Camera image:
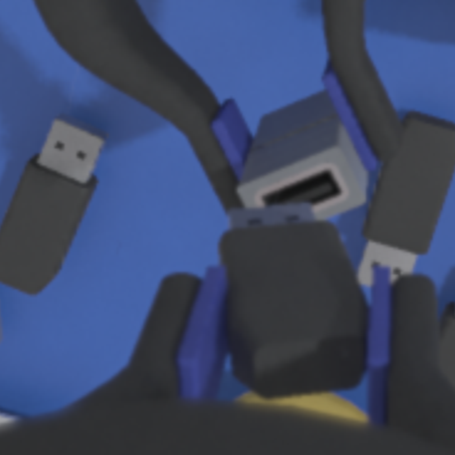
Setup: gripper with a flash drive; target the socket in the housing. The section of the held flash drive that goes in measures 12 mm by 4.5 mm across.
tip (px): [269, 220]
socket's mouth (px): [301, 195]
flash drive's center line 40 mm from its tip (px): [306, 354]
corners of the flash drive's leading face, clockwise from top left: [228, 209], [310, 201], [311, 230], [228, 238]
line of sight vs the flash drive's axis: 22°
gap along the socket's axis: 19 mm
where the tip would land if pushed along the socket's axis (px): [283, 163]
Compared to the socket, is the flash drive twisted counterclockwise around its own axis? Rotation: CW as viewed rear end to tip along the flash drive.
no
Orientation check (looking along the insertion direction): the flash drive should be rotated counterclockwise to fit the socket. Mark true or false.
True
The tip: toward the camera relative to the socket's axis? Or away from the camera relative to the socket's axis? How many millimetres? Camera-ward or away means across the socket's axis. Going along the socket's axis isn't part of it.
toward, 5 mm
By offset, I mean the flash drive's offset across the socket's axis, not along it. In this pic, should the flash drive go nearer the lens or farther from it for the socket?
Farther
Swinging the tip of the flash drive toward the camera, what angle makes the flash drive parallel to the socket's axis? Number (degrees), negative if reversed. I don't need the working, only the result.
9
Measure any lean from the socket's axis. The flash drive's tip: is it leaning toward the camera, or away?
away
